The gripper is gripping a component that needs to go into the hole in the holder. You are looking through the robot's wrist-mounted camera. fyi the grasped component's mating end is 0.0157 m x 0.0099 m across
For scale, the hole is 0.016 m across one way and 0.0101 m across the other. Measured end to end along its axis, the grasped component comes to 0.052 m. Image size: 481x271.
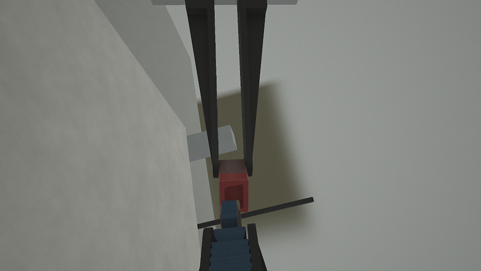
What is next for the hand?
Swing the component's rear end 5.3 deg further from the camera, pivoting on its tip. Twist it 4.1 deg clockwise, as seen from its rear end. Shift the component 2.3 mm to the right and 1.7 mm nearer to the camera. Then guide it straight in.
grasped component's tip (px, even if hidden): (230, 213)
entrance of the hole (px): (234, 197)
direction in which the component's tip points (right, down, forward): [-0.05, -0.33, 0.94]
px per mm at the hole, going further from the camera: 1.5

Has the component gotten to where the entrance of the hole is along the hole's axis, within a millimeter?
no
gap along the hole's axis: 10.8 mm
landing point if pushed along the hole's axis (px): (230, 200)
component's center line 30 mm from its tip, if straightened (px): (233, 260)
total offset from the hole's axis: 2.9 mm
